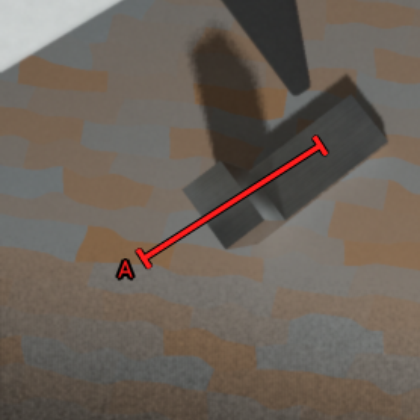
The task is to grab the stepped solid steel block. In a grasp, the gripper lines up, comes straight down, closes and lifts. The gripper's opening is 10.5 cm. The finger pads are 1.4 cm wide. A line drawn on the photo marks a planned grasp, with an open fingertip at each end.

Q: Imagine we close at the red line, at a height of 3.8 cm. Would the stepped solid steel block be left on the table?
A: No.
